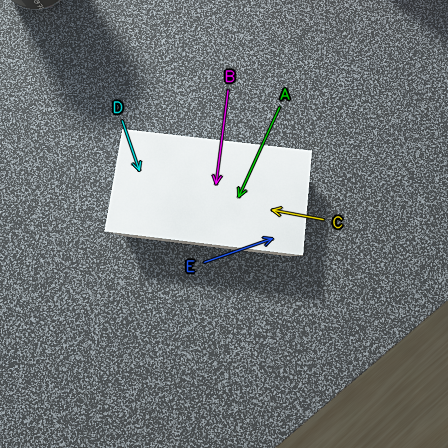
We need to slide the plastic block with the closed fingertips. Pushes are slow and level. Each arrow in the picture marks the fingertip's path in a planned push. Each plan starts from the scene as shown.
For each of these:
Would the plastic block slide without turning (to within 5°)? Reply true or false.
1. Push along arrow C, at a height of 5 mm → true
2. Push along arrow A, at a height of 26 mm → false
